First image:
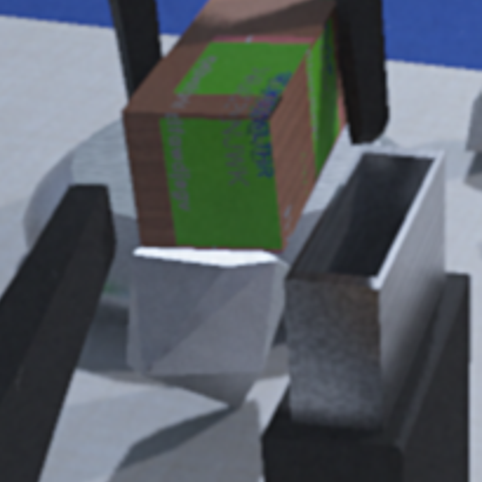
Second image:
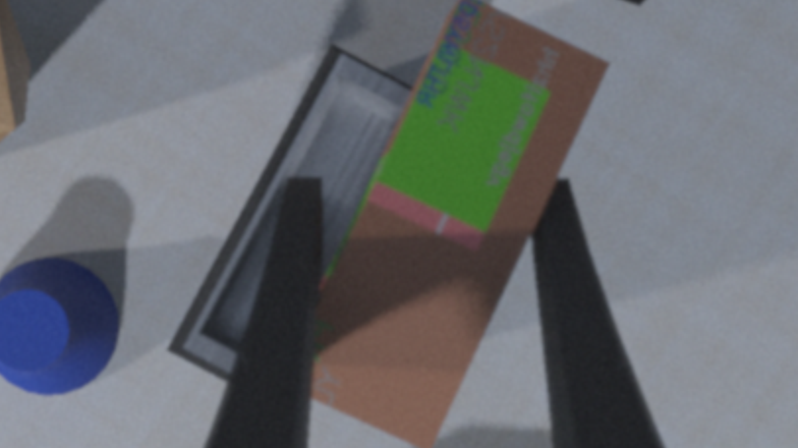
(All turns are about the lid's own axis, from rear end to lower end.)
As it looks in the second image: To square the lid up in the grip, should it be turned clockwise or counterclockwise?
counterclockwise
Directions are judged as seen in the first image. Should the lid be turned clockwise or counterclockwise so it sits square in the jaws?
counterclockwise
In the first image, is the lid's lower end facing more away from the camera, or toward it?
away
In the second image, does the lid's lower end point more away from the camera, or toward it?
away
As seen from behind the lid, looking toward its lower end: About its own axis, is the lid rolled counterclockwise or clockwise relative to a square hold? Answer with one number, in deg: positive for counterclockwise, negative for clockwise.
-25
